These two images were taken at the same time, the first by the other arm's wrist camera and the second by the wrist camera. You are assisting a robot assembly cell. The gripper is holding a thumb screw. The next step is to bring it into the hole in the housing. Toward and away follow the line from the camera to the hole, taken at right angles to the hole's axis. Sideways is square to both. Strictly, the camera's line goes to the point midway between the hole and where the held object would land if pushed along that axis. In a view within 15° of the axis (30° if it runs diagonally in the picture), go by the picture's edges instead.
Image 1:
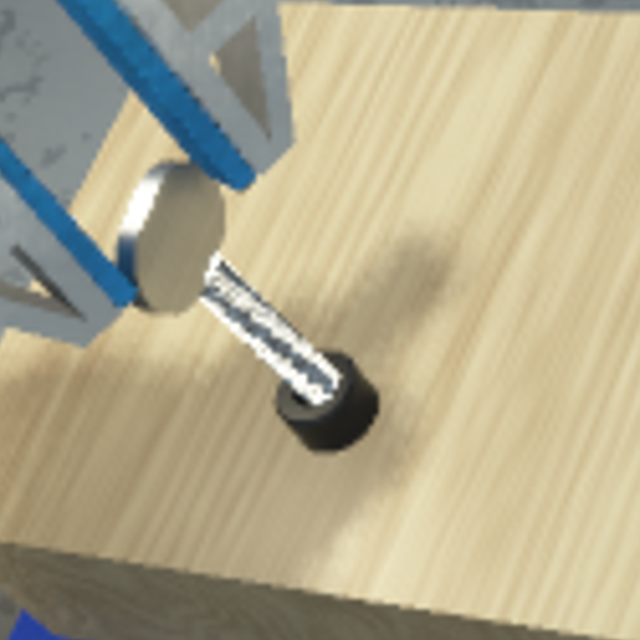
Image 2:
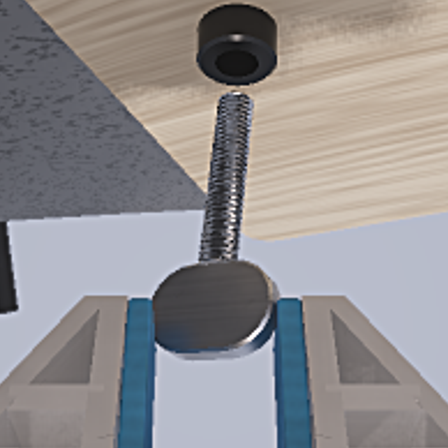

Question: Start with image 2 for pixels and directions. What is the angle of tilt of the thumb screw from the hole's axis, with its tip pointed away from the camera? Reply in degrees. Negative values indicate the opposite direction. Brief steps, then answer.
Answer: Tip at (236, 101)
20 mm back along its center line: (217, 266)
If it were straight, that would be at (232, 265)
The difference has a component of 1.7 px farther from the camera
At about 4.42 px/mm, that's 1.7 / 4.42 = 0.4 mm
Its tail end leans asin(0.4 / 20) = 1° that way, so its tip points closer to the camera
=> -1
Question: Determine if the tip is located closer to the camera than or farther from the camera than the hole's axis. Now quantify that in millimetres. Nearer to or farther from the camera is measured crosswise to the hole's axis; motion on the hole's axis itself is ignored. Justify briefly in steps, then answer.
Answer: Image 2: tip at (236, 101), hole at (236, 63)
Image 1: tip at (321, 386), hole at (313, 385)
Let g be the gap along the axis, d the offset away from image 2's camera, and s the offset to the right in image 2
s ≈ 0.0 mm
In image 2 it looks 4.1 mm out along the axis: 0.77 g + 0.64 d = 4.1
In image 1 it looks -0.6 mm out along the axis: 0.73 g - 0.67 d + 0.1 s = -0.6
Solving: g = 2.4 mm, d = 3.5 mm
=> 3.5 mm farther
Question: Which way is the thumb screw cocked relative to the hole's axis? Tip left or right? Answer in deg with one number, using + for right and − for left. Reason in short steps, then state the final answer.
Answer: Tip at (236, 101)
20 mm back along its center line: (217, 266)
If it were straight, that would be at (232, 265)
The difference has a component of 15.0 px left
At about 10.2 px/mm, that's 15.0 / 10.2 = 1.5 mm
Its tail end leans asin(1.5 / 20) = 4° that way, so its tip points right
=> 4
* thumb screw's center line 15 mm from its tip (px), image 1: (232, 299)
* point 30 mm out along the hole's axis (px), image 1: (141, 182)
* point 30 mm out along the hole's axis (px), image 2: (230, 323)
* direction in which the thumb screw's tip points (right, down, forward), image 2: [0.10, -0.93, 0.34]
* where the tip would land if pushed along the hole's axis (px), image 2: (236, 83)
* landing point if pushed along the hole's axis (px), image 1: (334, 401)
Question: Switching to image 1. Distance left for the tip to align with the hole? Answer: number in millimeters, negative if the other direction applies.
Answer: 0.5
